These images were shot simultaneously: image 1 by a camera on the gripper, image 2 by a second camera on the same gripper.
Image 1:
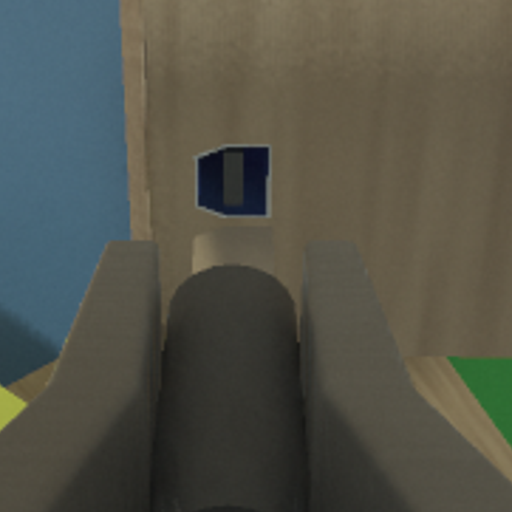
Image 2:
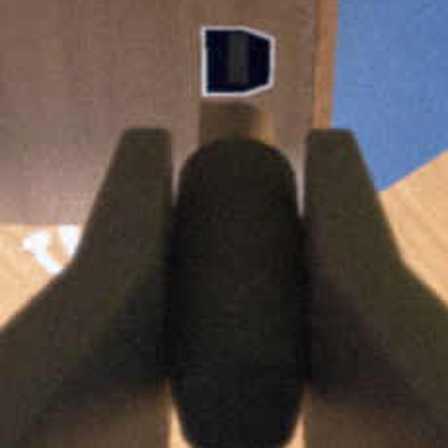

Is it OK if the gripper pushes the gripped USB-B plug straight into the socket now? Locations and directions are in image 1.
Yes. It's lined up and straight, so guide it straight in.
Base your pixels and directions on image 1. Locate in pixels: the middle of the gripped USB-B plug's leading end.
(233, 261)
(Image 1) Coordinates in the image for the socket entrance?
(232, 182)
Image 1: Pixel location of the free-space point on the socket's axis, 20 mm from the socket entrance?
(231, 281)
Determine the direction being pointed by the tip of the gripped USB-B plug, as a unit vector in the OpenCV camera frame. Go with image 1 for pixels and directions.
[0.02, -0.49, 0.87]
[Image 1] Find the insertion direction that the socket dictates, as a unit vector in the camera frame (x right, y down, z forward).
[0.01, -0.49, 0.87]
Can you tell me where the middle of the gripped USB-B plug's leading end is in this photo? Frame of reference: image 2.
(236, 135)
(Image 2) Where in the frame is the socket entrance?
(237, 61)
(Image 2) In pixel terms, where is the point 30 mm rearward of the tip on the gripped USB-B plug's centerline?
(237, 336)
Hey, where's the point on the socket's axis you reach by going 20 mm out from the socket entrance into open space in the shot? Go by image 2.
(237, 152)
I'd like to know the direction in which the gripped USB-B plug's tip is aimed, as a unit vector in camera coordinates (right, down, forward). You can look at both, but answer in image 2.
[0.00, -0.49, 0.87]
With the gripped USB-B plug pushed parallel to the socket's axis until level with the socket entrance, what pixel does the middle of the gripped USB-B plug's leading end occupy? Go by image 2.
(236, 62)
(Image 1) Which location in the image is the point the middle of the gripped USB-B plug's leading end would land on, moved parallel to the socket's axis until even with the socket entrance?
(233, 181)
